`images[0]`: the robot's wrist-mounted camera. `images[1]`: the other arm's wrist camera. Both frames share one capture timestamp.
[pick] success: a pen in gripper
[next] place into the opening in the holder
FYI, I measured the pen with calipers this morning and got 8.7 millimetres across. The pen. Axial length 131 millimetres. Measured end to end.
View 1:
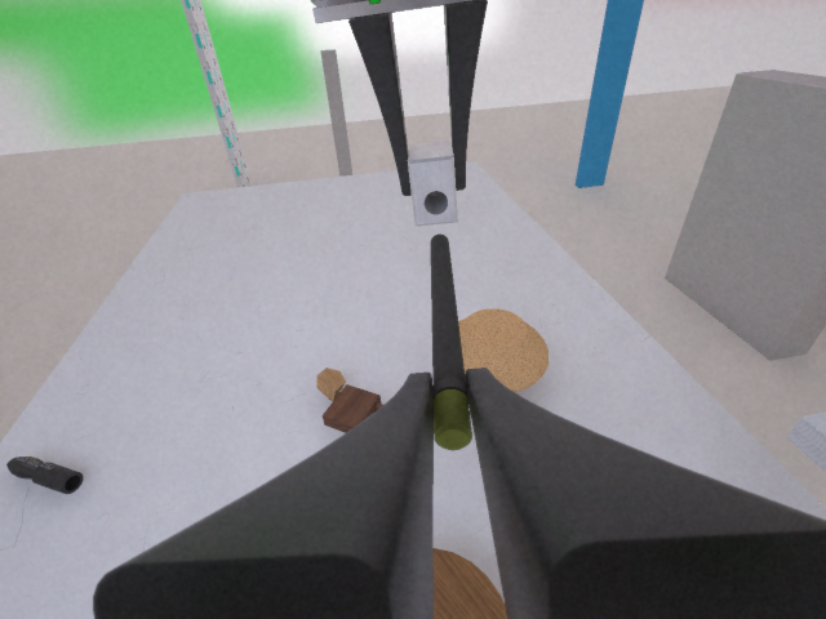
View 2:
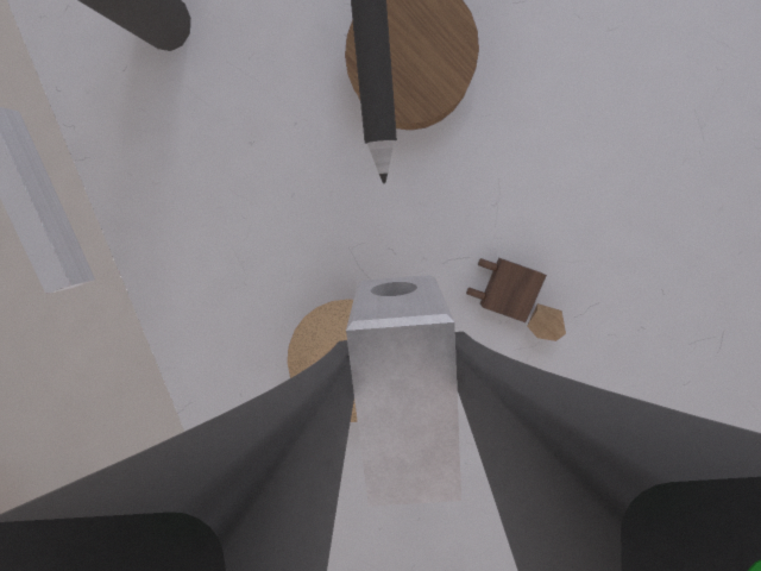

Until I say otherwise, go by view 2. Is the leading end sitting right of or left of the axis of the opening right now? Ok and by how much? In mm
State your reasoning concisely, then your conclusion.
Leading end at (384, 183), opening at (393, 288)
Gap along the axis ≈ 28.1 mm
Pushed straight in, it lands at (392, 281)
Its miss has a component of 0.5 px left
Scale that way ≈ 3.49 px/mm
Offset = 0.5 / 3.49 = 0.1 mm
Answer: 0.1 mm left
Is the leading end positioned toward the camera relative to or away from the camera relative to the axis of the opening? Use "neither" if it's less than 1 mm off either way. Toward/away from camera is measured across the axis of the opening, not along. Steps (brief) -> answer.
View 2: leading end at (384, 183), opening at (393, 288)
View 1: leading end at (438, 234), opening at (436, 203)
Let g be the gap along the axis, d the offset away from view 2's camera, and s the offset to the right in view 2
s ≈ -0.2 mm
In view 2 it looks 29.1 mm out along the axis: 0.95 g + 0.3 d = 29.1
In view 1 it looks 15.3 mm out along the axis: 0.28 g + 0.96 d + 0.03 s = 15.3
Solving: g = 28.2 mm, d = 7.7 mm
Answer: Away
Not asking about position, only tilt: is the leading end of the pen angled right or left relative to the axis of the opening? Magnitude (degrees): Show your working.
Leading end at (384, 183)
30 mm back along its center line: (373, 61)
If it were straight, that would be at (373, 61)
The difference has a component of 0.1 px left
At about 3.95 px/mm, that's 0.1 / 3.95 = 0.0 mm
Its back end leans asin(0.0 / 30) = 0° that way
Answer: 0°
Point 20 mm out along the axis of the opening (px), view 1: (436, 214)
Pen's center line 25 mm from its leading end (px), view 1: (440, 254)
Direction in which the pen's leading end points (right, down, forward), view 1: [0.03, -0.51, 0.86]
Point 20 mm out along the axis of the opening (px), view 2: (387, 216)
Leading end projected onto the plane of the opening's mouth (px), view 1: (437, 216)
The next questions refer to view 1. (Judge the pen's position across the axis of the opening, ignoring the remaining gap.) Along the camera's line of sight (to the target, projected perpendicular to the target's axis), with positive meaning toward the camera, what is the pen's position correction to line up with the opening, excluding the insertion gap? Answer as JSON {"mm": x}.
{"mm": 7.7}
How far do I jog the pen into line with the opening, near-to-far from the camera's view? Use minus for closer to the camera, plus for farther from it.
-7.7 mm
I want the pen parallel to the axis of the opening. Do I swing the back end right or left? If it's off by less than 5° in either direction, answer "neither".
neither
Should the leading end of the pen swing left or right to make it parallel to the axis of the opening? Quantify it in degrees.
0°
